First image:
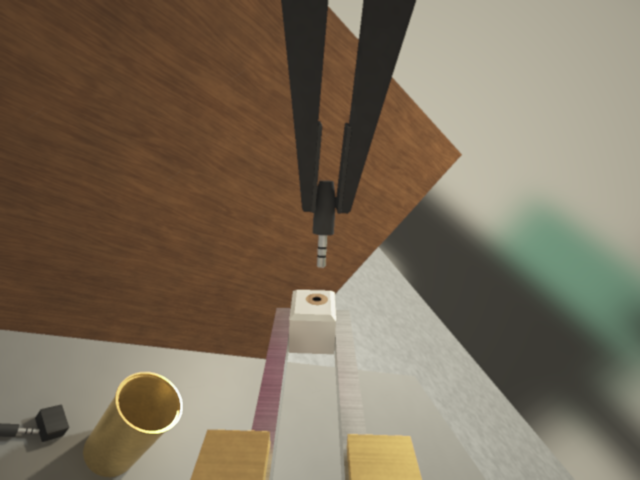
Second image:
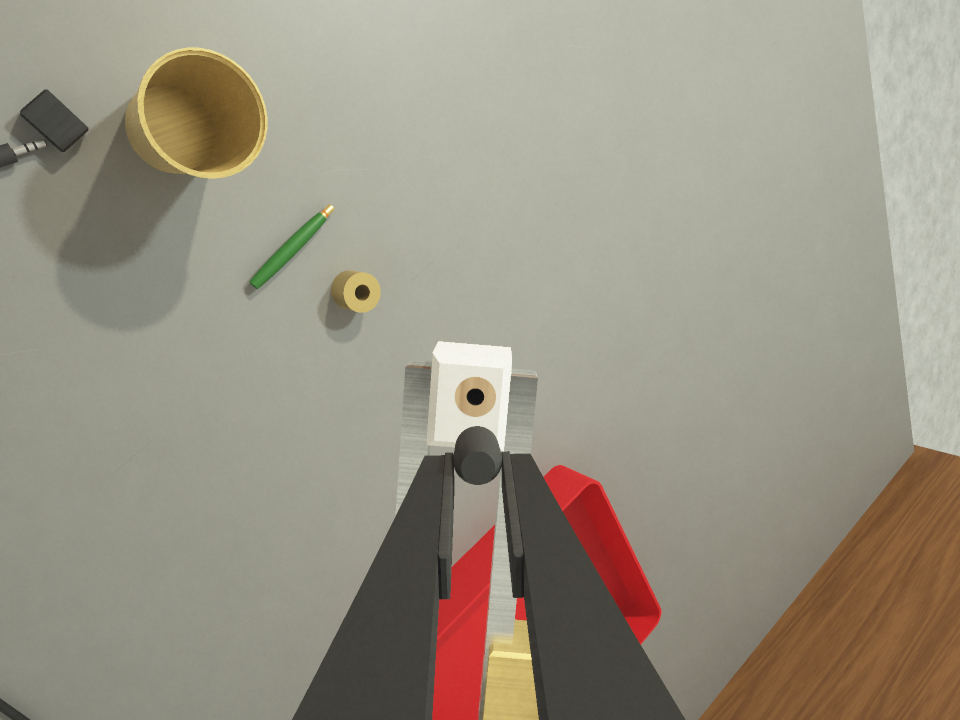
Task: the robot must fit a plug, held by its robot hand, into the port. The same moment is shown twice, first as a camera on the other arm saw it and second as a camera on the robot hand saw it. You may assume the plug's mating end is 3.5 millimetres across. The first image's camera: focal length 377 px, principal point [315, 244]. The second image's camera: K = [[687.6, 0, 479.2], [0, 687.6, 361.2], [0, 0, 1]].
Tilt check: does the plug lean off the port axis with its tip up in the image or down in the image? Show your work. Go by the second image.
Tip at [476, 437]
30 mm back along its center line: [477, 463]
If it were straight, that would be at [471, 490]
The difference has a component of 26.6 px up in the image
At about 5.57 px/mm, that's 26.6 / 5.57 = 4.8 mm
Its tail end leans asin(4.8 / 30) = 9° that way, so its tip points down in the image
Answer: down
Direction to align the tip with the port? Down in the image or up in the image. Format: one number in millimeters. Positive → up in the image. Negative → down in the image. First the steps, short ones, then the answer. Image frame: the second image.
Tip at [476, 437], port at [475, 396]
Gap along the axis ≈ 18.1 mm
Pushed straight in, it lands at [478, 414]
Its miss has a component of 17.9 px down in the image
Scale that way ≈ 4.06 px/mm
Offset = 17.9 / 4.06 = 4.4 mm
Answer: +4.4
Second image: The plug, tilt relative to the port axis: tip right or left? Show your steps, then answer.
Tip at [476, 437]
30 mm back along its center line: [477, 463]
If it were straight, that would be at [471, 490]
The difference has a component of 6.5 px right
At about 5.87 px/mm, that's 6.5 / 5.87 = 1.1 mm
Its tail end leans asin(1.1 / 30) = 2° that way, so its tip points left
Answer: left
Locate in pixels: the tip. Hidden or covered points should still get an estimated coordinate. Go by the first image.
[320, 266]
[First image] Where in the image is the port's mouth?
[316, 299]
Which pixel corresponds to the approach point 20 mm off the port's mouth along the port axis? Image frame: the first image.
[318, 257]
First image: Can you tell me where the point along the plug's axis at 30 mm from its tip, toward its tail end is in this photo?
[325, 193]
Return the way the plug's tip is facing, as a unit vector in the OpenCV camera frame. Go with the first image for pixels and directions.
[-0.06, 0.97, 0.24]
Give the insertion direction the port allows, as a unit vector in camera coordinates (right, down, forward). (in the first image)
[-0.03, 0.92, 0.40]
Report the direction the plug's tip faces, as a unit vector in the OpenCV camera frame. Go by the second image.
[-0.01, -0.03, 1.00]
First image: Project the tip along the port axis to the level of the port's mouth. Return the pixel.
[319, 304]
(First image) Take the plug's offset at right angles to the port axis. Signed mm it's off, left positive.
-1.2 mm
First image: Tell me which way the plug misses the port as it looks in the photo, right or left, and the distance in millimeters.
Right, 1.2 millimeters
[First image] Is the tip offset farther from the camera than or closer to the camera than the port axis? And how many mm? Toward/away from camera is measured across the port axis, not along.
closer, 4.3 mm
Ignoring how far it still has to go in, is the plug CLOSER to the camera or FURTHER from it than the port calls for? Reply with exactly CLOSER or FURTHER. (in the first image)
CLOSER
